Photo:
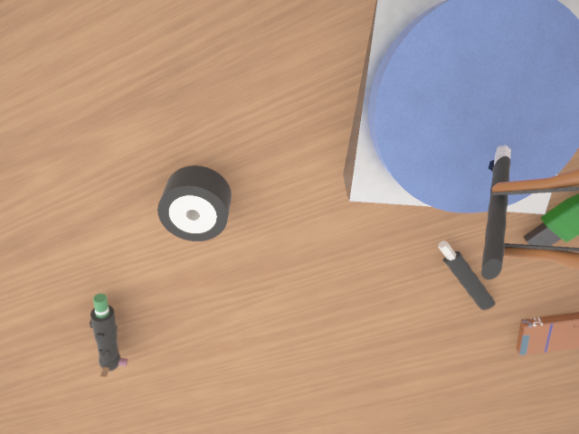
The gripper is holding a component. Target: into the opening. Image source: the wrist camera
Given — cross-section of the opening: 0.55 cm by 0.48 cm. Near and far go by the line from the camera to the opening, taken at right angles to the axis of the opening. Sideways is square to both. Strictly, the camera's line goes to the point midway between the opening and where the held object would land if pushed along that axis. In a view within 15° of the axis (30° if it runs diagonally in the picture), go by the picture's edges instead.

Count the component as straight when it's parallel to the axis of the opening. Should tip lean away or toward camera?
toward

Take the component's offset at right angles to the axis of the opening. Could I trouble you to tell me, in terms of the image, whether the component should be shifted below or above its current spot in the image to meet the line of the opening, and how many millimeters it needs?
Below, 6 mm

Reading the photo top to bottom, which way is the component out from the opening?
Toward the top

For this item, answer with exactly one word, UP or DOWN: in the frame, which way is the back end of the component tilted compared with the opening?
DOWN

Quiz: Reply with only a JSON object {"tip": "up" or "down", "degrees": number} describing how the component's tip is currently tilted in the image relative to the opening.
{"tip": "up", "degrees": 30}

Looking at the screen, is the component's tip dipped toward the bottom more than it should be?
No
